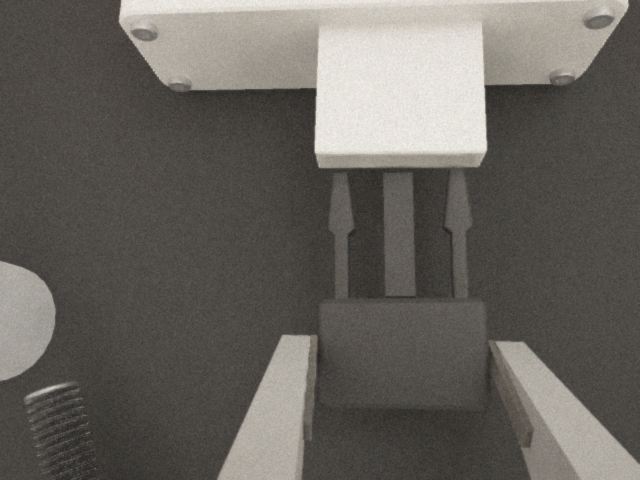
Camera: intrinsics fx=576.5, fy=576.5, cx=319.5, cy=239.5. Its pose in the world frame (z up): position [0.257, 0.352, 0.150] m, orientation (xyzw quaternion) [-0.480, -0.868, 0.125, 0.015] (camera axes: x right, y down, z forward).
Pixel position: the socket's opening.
(398, 160)
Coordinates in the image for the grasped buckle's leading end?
(397, 173)
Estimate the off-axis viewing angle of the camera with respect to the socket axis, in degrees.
69
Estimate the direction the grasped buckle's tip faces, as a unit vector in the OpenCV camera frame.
[0.00, -0.99, 0.15]
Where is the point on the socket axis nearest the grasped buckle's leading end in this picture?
(398, 165)
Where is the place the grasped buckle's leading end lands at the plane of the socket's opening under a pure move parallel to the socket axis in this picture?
(397, 169)
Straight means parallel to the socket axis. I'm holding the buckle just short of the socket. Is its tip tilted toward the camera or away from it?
Toward the camera.
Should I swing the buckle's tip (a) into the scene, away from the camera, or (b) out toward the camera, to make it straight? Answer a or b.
a
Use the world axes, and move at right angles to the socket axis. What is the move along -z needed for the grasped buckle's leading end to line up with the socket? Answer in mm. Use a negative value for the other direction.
-5
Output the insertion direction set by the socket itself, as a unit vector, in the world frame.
[-0.86, -0.52, 0.00]
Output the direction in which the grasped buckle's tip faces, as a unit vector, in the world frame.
[-0.84, -0.53, 0.08]
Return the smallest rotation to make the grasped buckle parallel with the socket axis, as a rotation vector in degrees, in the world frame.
[2, -4, -1]
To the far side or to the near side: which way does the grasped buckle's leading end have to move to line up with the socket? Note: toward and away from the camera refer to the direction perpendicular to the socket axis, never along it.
near side
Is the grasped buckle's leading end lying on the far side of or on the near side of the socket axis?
far side
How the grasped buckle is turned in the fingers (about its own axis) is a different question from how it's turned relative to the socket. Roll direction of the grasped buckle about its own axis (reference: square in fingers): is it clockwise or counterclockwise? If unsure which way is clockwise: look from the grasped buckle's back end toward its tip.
counterclockwise
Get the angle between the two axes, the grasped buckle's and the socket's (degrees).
5
